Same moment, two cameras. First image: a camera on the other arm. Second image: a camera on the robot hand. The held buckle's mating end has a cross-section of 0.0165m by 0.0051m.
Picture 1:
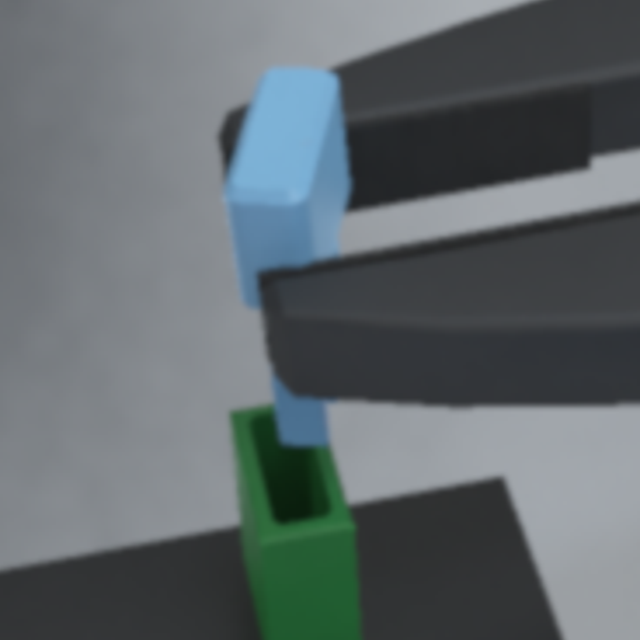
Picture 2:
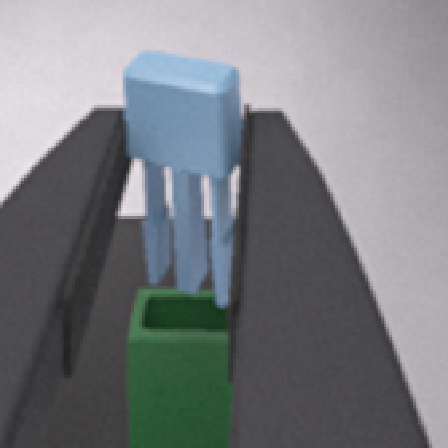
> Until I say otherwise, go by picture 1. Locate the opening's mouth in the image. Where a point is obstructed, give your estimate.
(289,464)
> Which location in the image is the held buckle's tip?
(316,394)
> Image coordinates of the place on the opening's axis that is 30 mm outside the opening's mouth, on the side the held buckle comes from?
(271,252)
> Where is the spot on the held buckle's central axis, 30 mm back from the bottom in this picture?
(289,184)
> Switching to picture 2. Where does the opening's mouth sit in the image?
(192,313)
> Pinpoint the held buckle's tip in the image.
(192,282)
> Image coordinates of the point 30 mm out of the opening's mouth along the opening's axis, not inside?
(191,150)
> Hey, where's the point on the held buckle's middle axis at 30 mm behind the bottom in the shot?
(182,109)
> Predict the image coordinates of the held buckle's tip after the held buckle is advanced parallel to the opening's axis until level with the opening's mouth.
(193,333)
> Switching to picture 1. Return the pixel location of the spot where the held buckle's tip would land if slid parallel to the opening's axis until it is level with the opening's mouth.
(321,455)
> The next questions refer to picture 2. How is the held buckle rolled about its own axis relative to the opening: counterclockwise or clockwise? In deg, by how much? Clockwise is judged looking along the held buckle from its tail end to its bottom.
Clockwise, 21 degrees
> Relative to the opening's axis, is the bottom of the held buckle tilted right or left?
Right
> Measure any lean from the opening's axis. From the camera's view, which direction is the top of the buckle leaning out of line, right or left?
Left
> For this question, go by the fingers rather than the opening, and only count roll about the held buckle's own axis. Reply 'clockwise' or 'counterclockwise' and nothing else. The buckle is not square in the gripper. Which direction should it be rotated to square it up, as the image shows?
counterclockwise
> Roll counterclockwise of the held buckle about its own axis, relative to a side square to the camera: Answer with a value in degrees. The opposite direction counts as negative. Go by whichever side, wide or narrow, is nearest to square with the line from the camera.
-31
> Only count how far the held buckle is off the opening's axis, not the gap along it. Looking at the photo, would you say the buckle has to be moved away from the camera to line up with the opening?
Yes
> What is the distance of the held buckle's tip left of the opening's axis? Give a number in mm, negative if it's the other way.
-0.1
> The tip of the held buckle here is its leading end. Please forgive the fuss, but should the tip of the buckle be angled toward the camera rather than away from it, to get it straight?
No
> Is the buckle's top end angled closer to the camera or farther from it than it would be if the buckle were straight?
It's angled farther from the camera.
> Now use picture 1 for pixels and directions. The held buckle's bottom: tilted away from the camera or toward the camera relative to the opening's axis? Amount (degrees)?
Away, 4 degrees
